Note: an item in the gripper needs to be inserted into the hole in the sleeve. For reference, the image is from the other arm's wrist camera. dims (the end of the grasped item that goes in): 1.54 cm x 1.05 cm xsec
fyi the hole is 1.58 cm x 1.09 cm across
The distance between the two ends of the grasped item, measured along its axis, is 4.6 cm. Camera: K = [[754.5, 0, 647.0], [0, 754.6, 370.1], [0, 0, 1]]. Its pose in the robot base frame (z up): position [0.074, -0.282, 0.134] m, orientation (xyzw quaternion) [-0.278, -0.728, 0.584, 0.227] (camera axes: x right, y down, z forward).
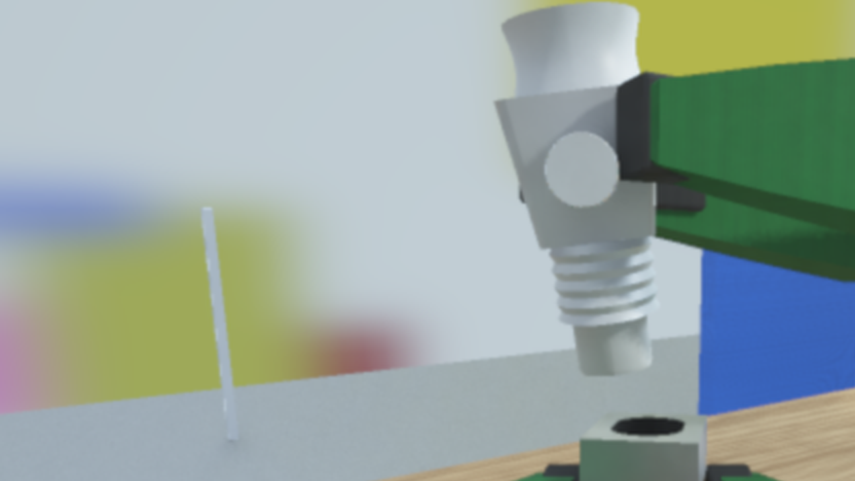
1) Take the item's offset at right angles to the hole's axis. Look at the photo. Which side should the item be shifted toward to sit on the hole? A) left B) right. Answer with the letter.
B

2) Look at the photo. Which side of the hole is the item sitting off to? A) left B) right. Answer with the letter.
A

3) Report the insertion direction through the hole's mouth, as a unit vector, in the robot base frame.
[0.07, 0.07, -1.00]

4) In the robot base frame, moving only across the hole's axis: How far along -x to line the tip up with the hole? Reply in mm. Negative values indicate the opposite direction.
+7.2

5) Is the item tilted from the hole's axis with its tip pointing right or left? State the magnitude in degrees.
Right, 8 degrees

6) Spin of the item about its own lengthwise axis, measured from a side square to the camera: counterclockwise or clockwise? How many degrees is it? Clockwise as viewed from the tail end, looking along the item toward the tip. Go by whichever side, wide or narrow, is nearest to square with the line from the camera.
Clockwise, 3 degrees

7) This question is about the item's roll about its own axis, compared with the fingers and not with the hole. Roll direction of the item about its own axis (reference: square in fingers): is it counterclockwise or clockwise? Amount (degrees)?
Clockwise, 29 degrees

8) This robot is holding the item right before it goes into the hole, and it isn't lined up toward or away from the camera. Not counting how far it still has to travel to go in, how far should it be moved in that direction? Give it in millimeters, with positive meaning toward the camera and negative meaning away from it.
-5.4 mm

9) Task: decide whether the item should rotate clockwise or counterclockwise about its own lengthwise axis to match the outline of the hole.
Clockwise

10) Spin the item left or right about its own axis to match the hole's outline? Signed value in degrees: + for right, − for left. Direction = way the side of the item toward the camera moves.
-8

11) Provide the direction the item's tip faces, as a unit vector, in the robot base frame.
[-0.10, 0.08, -0.99]

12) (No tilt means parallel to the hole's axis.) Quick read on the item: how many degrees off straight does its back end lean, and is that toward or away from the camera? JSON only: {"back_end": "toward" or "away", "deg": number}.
{"back_end": "toward", "deg": 6}

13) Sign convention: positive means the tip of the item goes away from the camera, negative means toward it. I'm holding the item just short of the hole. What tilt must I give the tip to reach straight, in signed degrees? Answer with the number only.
-6
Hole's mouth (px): (648, 425)
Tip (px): (616, 363)
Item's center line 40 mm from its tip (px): (577, 71)
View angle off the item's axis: 78 degrees
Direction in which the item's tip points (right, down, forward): [0.12, 0.97, 0.22]
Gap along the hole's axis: 10.1 mm
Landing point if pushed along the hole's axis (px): (615, 432)
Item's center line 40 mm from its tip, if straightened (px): (618, 76)
